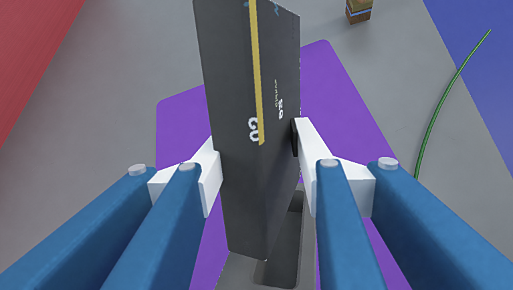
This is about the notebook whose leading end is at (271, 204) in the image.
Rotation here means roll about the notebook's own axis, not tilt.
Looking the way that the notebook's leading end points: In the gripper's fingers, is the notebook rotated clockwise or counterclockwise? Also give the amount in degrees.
17.1° clockwise

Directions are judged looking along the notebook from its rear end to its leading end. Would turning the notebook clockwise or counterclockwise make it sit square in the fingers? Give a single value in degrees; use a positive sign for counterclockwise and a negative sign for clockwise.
17.1
